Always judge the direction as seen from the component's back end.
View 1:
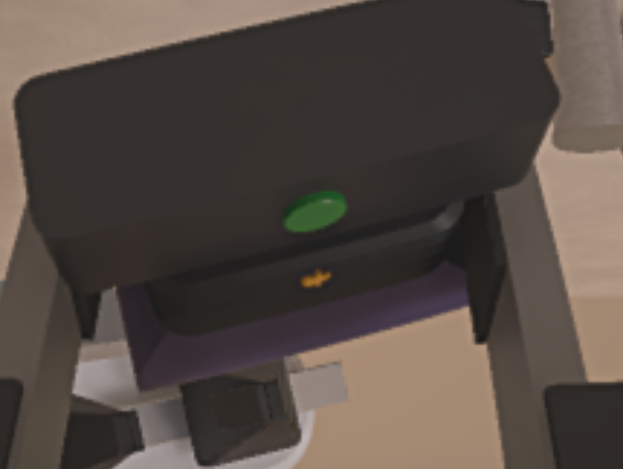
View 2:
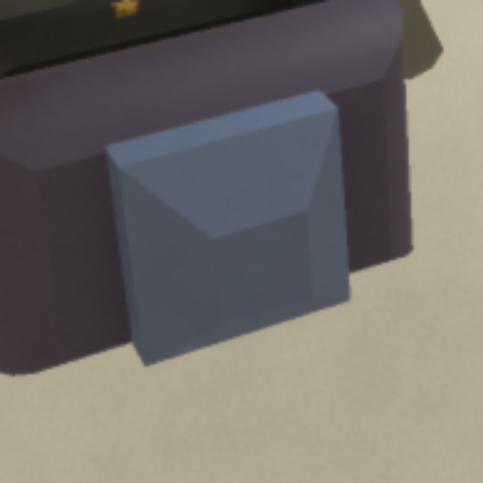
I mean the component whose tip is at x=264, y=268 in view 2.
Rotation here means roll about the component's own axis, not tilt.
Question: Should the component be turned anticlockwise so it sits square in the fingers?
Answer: no

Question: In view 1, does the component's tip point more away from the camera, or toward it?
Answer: away
